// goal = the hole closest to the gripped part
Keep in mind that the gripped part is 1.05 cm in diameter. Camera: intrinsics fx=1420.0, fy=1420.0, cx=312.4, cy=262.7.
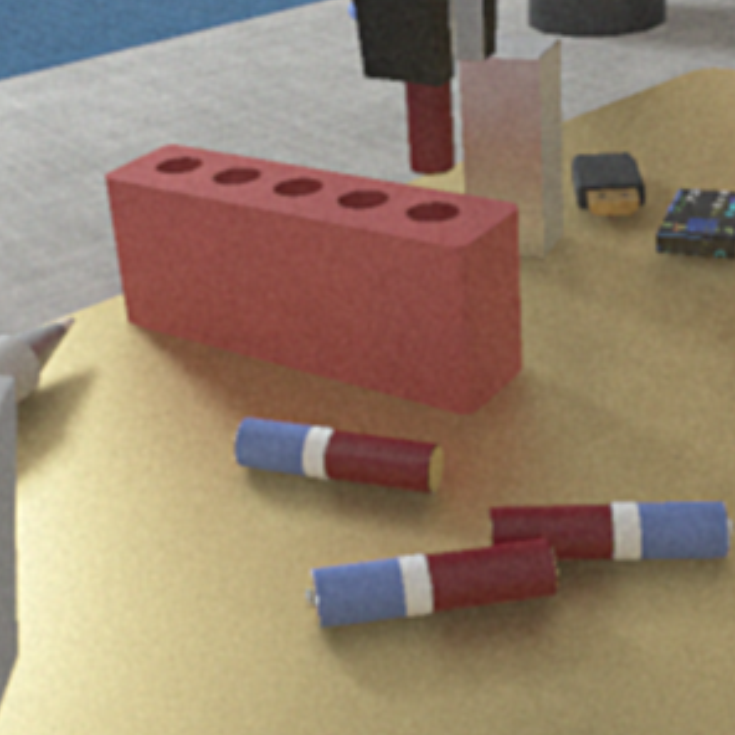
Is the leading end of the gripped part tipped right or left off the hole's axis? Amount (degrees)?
0°

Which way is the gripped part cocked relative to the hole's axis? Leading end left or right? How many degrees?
0°

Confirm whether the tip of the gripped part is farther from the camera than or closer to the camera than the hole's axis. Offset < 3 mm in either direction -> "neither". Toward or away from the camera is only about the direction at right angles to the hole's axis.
neither
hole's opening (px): [432, 212]
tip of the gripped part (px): [432, 168]
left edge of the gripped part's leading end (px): [410, 169]
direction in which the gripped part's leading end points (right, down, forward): [0.09, 0.91, 0.41]
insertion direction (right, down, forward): [0.09, 0.91, 0.41]
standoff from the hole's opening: 10.7 mm
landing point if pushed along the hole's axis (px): [435, 212]
